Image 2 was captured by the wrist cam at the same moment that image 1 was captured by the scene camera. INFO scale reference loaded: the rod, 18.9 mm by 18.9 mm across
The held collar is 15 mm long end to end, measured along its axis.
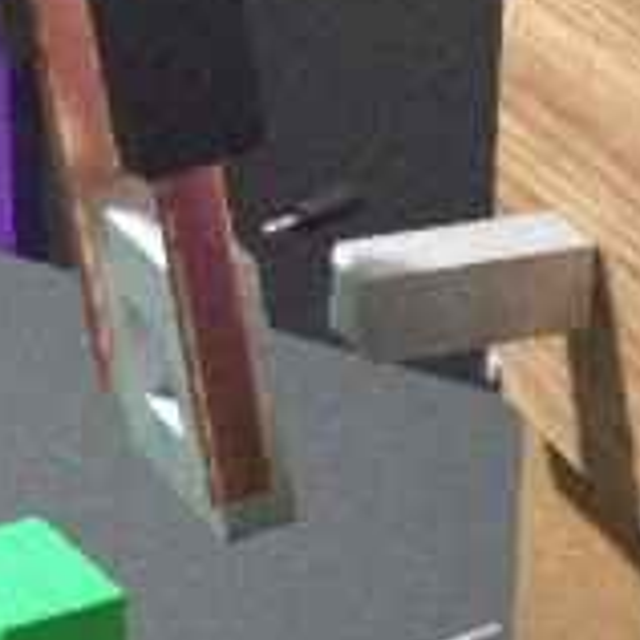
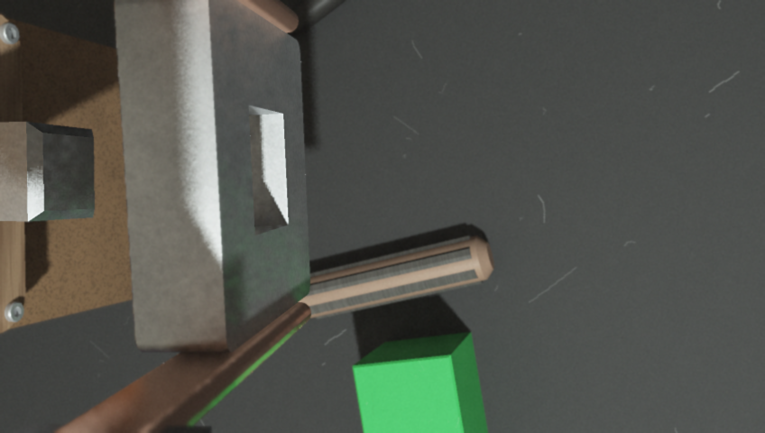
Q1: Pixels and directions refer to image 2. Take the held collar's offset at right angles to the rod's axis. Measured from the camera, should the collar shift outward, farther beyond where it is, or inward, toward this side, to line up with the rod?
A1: Inward
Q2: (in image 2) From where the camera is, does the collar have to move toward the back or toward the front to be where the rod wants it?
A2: front
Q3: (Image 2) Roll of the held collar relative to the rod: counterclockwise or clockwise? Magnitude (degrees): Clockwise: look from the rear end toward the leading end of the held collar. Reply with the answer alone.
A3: Counterclockwise, 2°
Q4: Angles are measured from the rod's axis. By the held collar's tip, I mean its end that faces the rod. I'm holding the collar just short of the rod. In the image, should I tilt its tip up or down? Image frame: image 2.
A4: Up
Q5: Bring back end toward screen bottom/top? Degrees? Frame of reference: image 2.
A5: Toward screen bottom, 2°
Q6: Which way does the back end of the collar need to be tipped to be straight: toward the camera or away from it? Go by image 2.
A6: The back end needs to be tipped toward the camera.
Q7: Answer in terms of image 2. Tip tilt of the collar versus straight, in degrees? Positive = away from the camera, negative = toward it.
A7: -9°
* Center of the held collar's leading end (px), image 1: [223, 341]
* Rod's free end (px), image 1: [344, 305]
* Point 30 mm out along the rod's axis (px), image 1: [203, 327]
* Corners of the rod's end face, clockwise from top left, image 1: [331, 257], [359, 285], [358, 353], [330, 324]
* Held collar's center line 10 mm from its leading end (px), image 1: [177, 356]
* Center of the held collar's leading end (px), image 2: [194, 172]
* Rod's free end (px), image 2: [70, 172]
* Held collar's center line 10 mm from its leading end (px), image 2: [243, 171]
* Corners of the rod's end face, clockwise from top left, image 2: [42, 132], [93, 137], [94, 208], [43, 210]
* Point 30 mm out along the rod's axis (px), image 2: [202, 172]
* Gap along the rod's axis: 26.0 mm
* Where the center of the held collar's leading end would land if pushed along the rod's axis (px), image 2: [82, 172]
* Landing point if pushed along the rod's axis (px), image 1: [344, 322]
